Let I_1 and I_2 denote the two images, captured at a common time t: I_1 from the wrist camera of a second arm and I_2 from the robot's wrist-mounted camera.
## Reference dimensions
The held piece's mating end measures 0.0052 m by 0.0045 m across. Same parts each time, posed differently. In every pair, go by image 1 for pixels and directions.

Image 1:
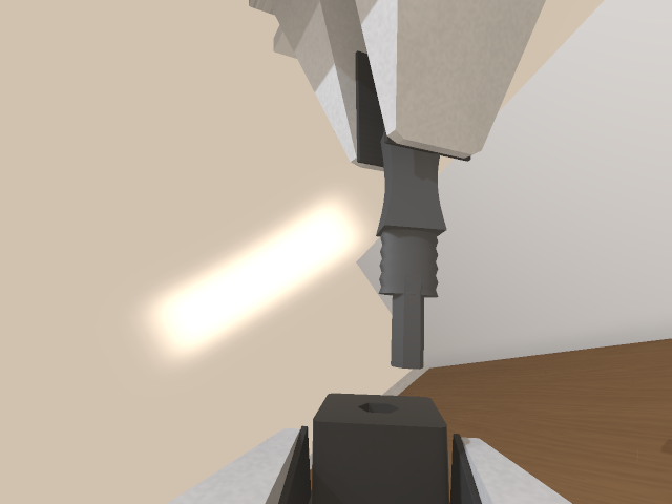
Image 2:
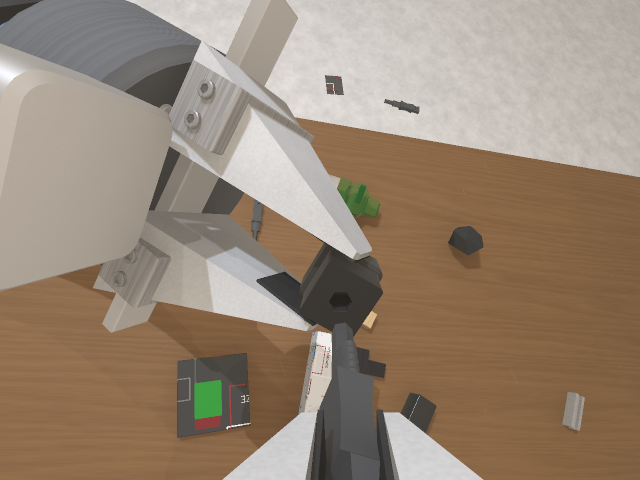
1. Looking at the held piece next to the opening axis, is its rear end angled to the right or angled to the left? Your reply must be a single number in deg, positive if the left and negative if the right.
-2
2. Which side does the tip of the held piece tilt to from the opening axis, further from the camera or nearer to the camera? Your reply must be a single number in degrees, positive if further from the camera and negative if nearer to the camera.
-3
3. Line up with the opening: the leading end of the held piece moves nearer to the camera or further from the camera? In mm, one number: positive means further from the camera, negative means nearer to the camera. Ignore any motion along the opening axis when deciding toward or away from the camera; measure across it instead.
-3.1
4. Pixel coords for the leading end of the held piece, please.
[407, 367]

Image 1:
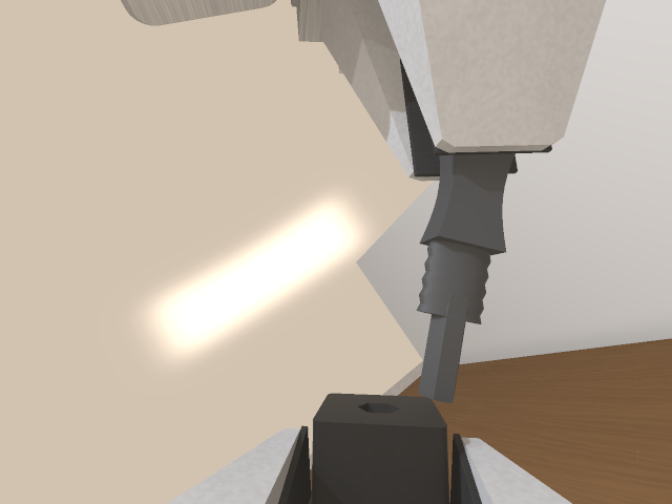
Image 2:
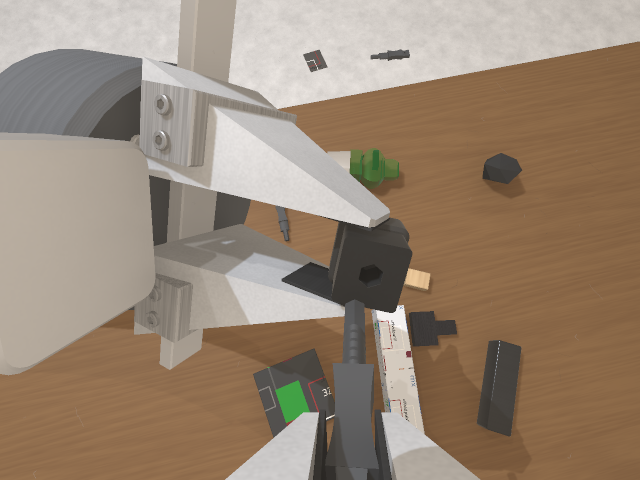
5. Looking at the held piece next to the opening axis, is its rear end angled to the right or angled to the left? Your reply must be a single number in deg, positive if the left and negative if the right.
-11
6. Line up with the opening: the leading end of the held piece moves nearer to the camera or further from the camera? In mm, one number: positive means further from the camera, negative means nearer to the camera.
1.5
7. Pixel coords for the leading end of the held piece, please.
[435, 397]

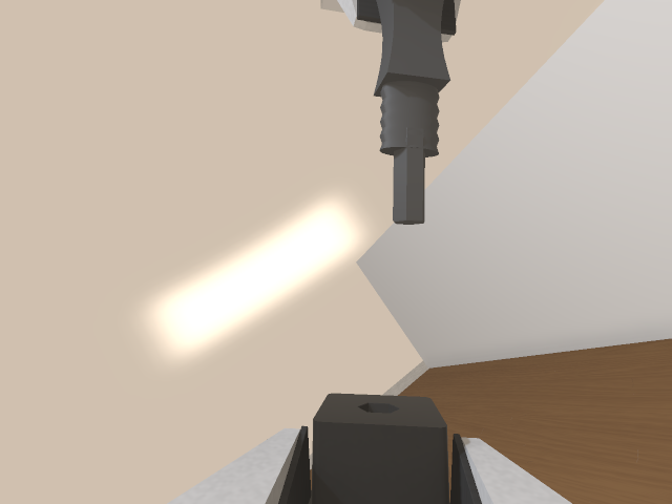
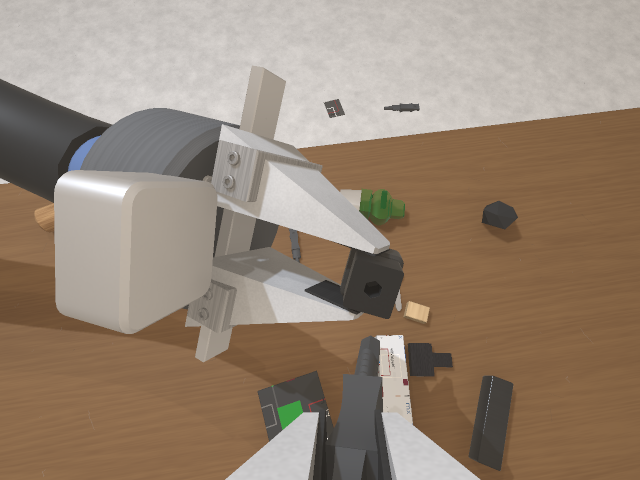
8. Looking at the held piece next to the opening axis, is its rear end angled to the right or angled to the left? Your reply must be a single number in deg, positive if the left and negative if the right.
-1
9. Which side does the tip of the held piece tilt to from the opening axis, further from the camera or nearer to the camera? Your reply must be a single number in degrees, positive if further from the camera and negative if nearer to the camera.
6
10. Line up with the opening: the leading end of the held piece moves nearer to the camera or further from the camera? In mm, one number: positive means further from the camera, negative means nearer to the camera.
0.0
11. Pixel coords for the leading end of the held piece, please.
[408, 222]

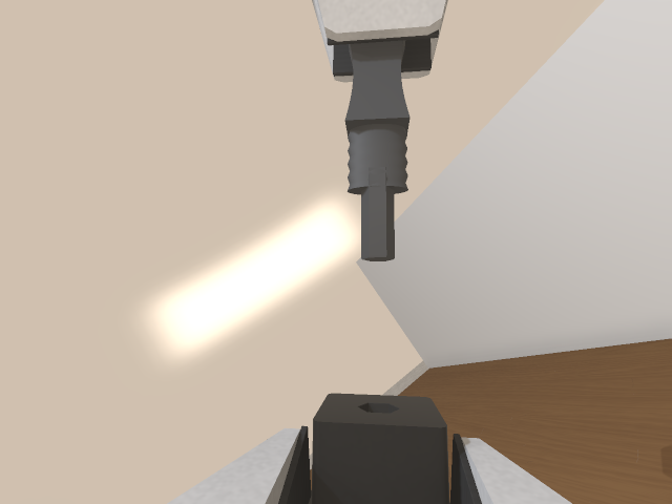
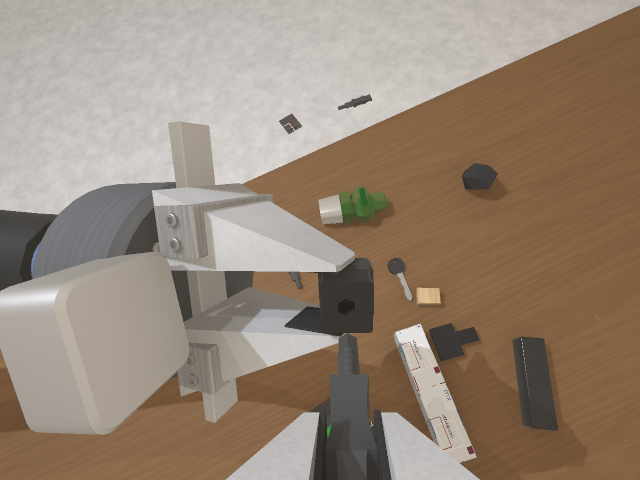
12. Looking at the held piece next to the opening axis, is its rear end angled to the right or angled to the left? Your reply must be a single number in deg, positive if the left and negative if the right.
0
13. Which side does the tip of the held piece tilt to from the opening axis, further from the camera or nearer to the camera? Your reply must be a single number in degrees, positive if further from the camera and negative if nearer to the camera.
0
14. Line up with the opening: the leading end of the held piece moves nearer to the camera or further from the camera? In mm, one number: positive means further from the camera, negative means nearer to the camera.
0.0
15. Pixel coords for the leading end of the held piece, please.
[377, 259]

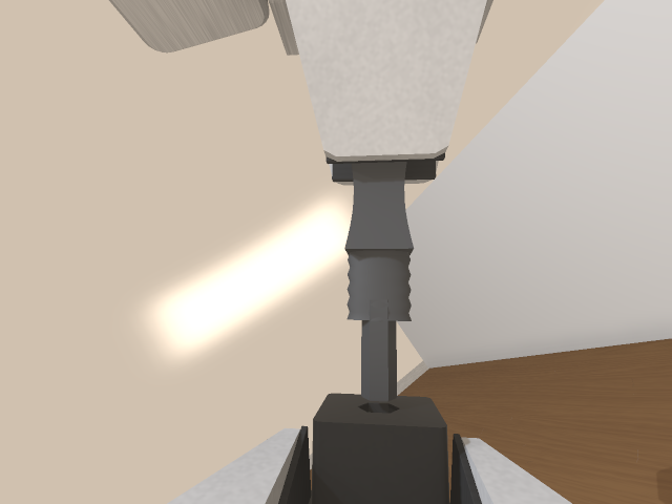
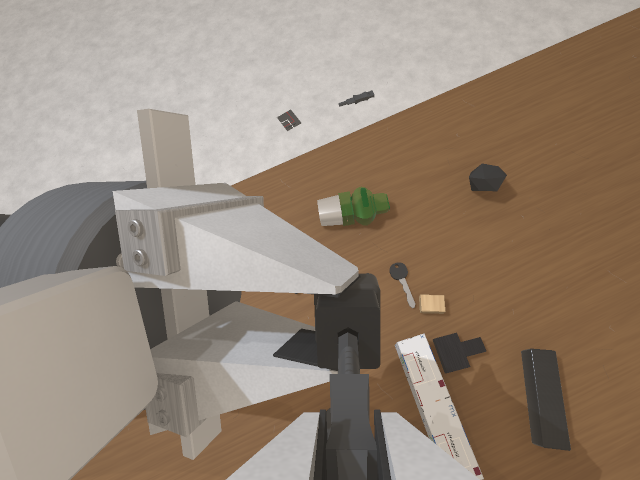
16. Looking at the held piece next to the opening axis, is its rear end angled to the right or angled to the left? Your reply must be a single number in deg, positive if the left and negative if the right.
0
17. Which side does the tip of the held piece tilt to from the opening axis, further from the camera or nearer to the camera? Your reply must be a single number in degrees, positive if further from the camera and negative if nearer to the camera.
0
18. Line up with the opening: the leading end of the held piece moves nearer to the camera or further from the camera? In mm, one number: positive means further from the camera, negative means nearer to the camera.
0.1
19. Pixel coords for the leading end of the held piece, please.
[378, 397]
